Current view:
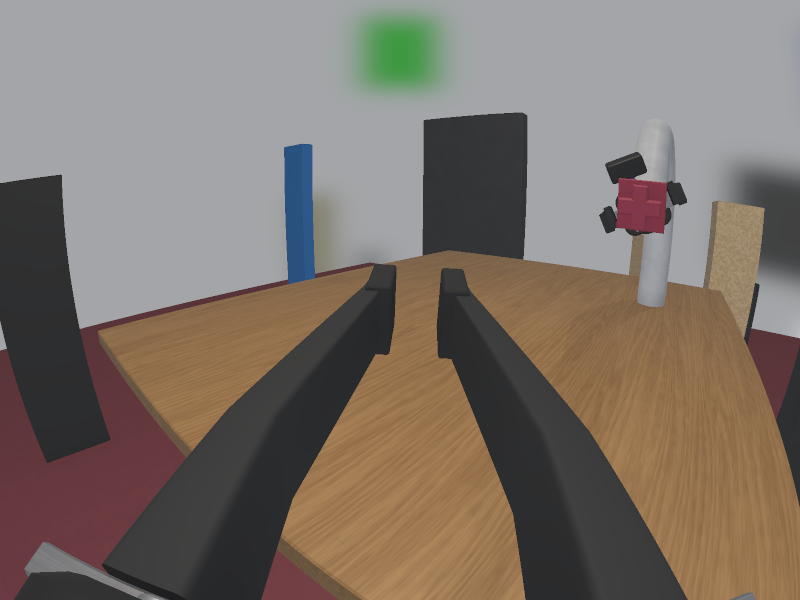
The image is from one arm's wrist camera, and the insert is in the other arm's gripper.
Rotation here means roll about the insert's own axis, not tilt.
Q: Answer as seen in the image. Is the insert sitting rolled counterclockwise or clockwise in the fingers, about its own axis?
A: clockwise
